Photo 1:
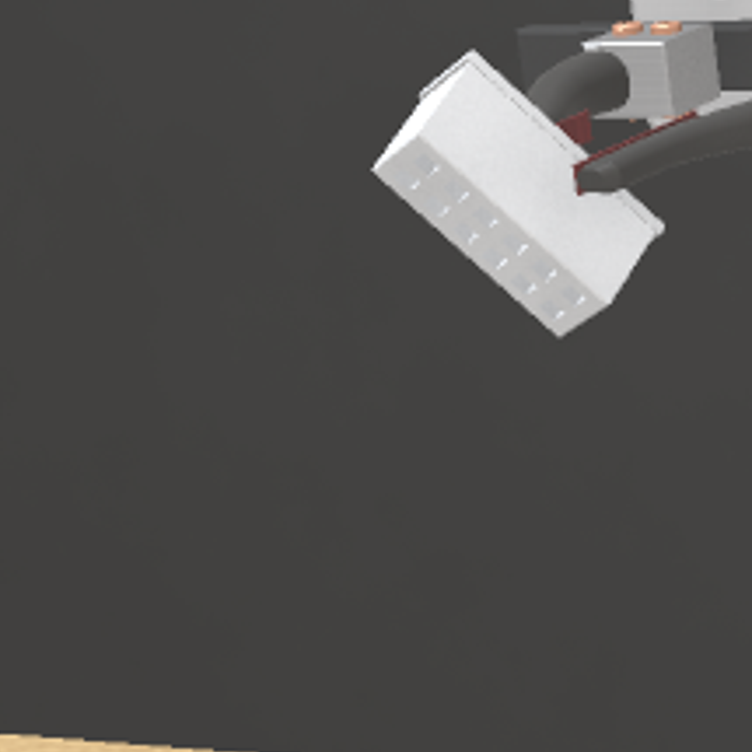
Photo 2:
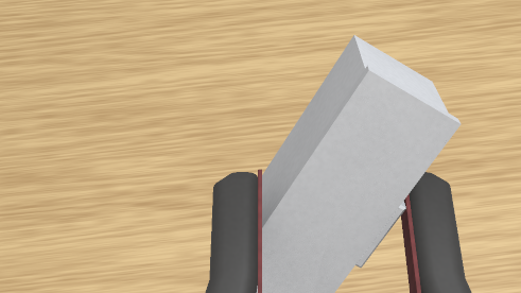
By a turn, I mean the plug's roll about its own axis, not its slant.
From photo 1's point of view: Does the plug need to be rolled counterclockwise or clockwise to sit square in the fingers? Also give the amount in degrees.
30.6° clockwise
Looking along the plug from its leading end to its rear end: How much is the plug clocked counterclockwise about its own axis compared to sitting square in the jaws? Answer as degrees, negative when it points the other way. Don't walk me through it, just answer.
30.6
